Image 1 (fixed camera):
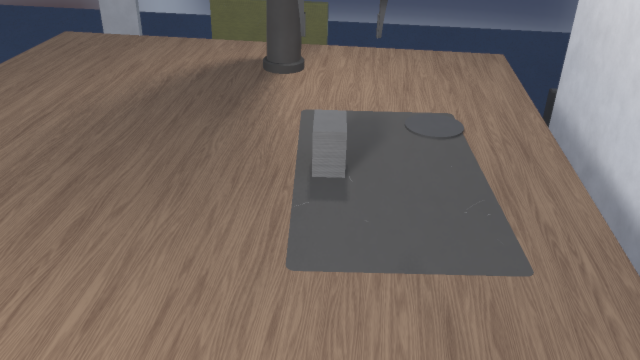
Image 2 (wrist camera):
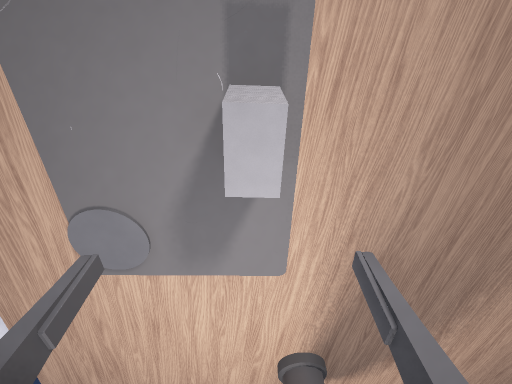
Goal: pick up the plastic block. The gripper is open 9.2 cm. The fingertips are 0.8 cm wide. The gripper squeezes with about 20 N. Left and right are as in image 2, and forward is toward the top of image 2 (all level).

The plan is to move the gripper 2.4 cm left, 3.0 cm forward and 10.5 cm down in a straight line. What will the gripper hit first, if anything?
Nothing
